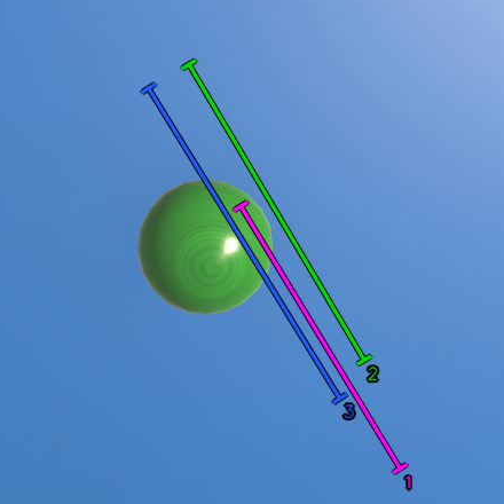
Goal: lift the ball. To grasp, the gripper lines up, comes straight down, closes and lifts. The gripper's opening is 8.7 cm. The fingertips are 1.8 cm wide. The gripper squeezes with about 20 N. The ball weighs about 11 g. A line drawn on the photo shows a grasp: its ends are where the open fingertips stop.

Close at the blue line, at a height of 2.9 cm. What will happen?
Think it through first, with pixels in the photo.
Open fingertips: (148, 88) and (339, 398)
Way in: clear.
The fingers overlap it by 0.4 cm from their tips.
They meet a corner or a slope.
That's too steep for friction to hold.
Answer: It slips out of the fingers as they lift.
